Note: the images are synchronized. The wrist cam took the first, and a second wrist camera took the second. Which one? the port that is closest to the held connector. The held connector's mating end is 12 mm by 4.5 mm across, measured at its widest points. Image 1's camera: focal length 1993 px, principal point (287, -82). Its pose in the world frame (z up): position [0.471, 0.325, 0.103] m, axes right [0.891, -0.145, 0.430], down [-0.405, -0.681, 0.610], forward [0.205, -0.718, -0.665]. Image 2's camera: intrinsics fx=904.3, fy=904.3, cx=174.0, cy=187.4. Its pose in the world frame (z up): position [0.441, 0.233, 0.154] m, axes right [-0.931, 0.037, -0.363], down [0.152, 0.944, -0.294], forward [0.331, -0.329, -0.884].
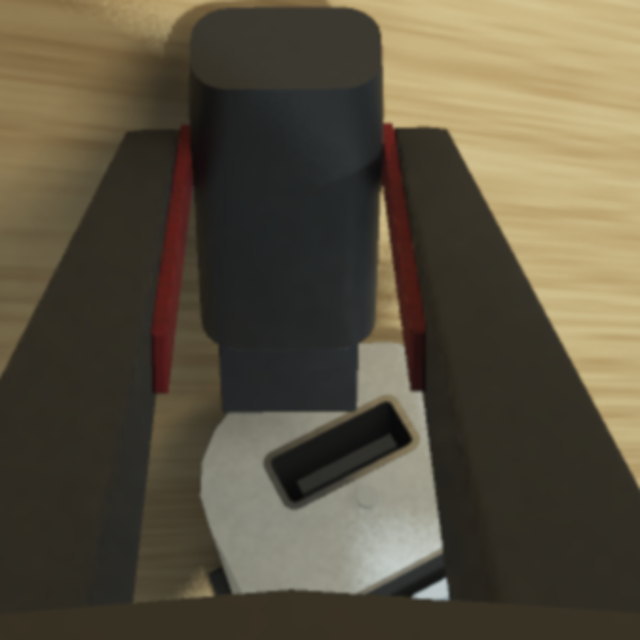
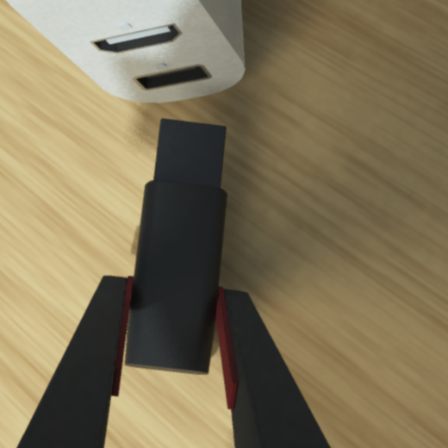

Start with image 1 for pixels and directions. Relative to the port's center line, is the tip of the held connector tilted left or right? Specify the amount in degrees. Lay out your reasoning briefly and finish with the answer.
Tip at (289, 392)
30 mm back along its center line: (287, 170)
If it were straight, that would be at (238, 195)
The difference has a component of 53.6 px right
At about 12.72 px/mm, that's 53.6 / 12.72 = 4.2 mm
Its rear end leans asin(4.2 / 30) = 8° that way, so its tip points left
Answer: left, 8°

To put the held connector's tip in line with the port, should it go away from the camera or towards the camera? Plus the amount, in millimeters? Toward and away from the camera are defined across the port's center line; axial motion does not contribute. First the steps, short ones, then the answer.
Image 1: tip at (289, 392), port at (341, 451)
Image 2: tip at (192, 125), port at (172, 77)
Let g be the gap along the axis, d the offset away from image 1's camera, and s the offset to the right in image 1
s ≈ -3.3 mm
In image 1 it looks 6.0 mm out along the axis: 0.49 g + 0.87 d + 0.02 s = 6.0
In image 2 it looks 8.8 mm out along the axis: 0.9 g + 0.43 d + 0.05 s = 8.8
Solving: g = 9.1 mm, d = 1.9 mm
Answer: towards, 1.9 mm

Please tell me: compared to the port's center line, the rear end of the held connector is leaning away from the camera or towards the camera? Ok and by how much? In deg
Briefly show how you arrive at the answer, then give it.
Tip at (289, 392)
30 mm back along its center line: (287, 170)
If it were straight, that would be at (238, 195)
The difference has a component of 14.1 px away from the camera
At about 10.22 px/mm, that's 14.1 / 10.22 = 1.4 mm
Its rear end leans asin(1.4 / 30) = 3° that way, so its tip points towards the camera
Answer: away, 3°

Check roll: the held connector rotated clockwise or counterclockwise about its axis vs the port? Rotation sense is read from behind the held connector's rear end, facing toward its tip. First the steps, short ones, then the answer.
Across its tip, its midline runs from (221, 393) to (356, 391)
Matched to the port, that would run from (227, 417) to (349, 368)
So it's rolled about 25° clockwise
Answer: clockwise

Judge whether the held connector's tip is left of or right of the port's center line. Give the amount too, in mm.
left, 3.3 mm
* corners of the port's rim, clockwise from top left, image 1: (267, 460), (389, 398), (415, 442), (292, 505)
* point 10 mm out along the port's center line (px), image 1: (328, 395)
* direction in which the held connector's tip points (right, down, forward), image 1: [0.01, 0.74, 0.67]
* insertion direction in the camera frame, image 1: [0.13, 0.69, 0.72]
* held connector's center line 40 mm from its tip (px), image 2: (168, 346)
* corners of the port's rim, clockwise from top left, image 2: (135, 78), (199, 65), (209, 77), (146, 89)
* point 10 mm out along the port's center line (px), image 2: (173, 127)
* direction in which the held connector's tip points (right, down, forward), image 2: [0.11, -0.96, 0.26]
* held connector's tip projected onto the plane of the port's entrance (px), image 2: (191, 80)
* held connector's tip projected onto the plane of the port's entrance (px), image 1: (302, 442)

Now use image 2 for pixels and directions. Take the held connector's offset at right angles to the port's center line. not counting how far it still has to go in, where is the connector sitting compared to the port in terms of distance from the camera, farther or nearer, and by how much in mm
farther, 1.5 mm
